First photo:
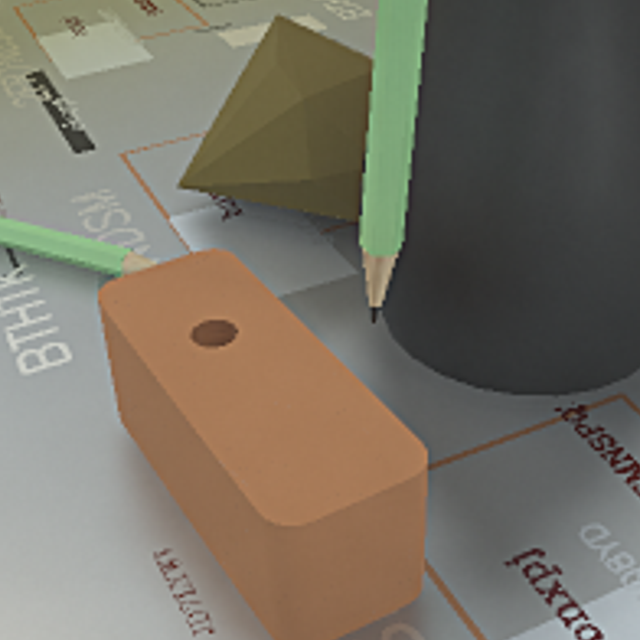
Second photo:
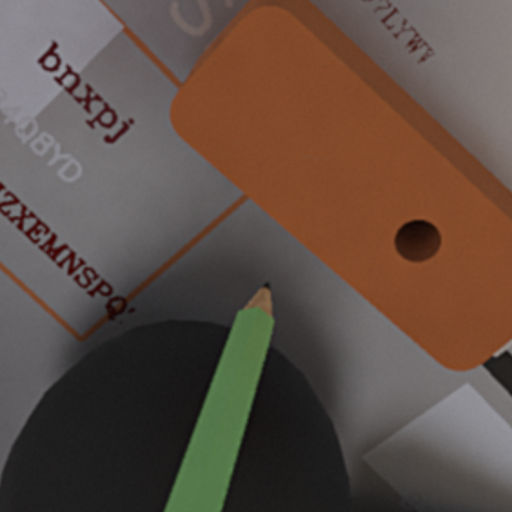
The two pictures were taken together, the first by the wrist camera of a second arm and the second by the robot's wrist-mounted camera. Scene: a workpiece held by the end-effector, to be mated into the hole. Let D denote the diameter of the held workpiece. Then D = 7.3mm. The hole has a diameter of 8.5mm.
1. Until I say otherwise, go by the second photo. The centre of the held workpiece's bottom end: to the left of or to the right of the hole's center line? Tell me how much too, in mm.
27.8 mm left

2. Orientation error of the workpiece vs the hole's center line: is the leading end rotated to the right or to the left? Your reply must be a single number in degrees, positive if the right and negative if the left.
+4.5

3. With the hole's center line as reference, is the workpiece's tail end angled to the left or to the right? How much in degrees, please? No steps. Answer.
4.5° left

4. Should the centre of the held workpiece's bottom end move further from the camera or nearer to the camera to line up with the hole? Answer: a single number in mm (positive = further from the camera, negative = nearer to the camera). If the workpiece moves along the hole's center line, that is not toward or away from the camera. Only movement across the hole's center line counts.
-7.3

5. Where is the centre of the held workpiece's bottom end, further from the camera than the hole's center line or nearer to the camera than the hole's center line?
further
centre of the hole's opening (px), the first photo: (214, 333)
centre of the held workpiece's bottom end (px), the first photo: (373, 322)
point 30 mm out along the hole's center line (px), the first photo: (198, 187)
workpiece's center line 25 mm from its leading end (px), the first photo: (384, 202)
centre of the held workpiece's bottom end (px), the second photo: (267, 283)
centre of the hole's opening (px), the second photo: (417, 241)
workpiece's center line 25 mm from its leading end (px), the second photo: (246, 349)
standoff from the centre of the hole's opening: 1.3 mm
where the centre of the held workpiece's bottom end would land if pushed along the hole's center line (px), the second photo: (268, 280)
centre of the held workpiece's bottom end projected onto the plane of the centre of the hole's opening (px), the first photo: (373, 328)

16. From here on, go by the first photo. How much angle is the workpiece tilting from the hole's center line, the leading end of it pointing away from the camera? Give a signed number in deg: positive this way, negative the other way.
+1.4
